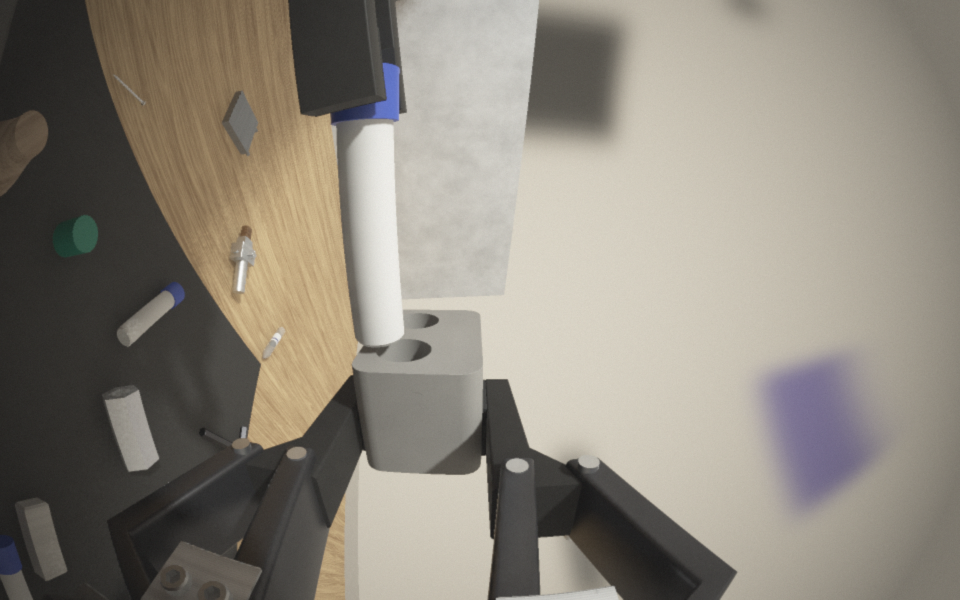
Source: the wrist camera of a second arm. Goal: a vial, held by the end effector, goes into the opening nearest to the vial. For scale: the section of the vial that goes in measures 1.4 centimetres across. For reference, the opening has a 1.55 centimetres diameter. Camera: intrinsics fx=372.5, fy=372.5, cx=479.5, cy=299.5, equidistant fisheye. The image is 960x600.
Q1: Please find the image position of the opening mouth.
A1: [403, 349]
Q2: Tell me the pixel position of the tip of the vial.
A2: [379, 336]
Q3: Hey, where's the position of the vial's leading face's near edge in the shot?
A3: [380, 347]
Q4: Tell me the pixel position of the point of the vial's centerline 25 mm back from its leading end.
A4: [370, 249]
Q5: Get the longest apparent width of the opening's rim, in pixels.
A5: 56
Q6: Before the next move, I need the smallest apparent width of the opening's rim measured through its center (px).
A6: 23
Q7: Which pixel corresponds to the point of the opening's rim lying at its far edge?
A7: [402, 339]
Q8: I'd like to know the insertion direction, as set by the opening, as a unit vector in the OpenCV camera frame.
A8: [-0.01, 0.96, 0.29]
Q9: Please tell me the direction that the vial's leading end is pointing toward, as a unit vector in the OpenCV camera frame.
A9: [-0.01, 0.93, 0.38]
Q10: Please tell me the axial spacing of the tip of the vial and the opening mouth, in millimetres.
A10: 3
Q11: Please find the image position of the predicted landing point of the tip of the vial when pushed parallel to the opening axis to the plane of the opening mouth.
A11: [380, 346]
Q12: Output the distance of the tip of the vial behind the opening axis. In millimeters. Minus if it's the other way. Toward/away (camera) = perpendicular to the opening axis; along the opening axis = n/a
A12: 3
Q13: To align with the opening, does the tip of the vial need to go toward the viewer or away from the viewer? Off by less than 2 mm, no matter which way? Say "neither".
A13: Toward
